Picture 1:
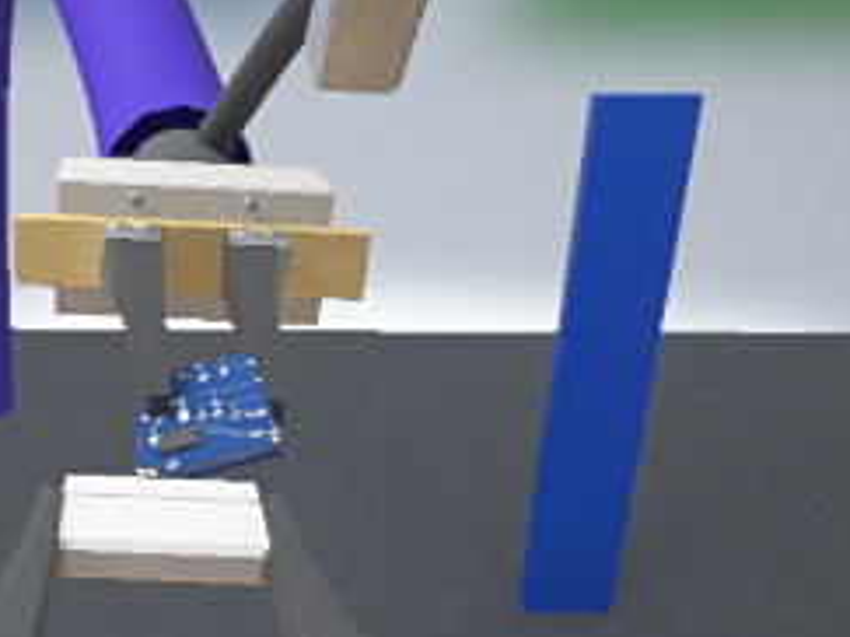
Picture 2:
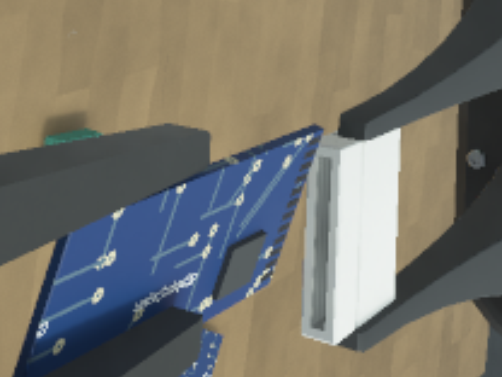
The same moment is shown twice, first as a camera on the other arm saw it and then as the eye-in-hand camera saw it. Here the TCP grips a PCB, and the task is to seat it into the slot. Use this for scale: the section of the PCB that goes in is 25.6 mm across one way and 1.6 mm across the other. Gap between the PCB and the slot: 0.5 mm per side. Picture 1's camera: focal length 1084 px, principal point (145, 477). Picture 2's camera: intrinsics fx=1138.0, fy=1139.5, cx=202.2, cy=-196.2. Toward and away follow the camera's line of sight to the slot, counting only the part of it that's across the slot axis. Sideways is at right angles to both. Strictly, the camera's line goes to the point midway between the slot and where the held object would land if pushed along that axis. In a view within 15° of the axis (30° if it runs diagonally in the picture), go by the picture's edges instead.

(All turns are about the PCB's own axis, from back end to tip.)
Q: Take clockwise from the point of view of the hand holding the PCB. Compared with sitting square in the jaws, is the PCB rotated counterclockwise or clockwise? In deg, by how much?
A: clockwise, 18°
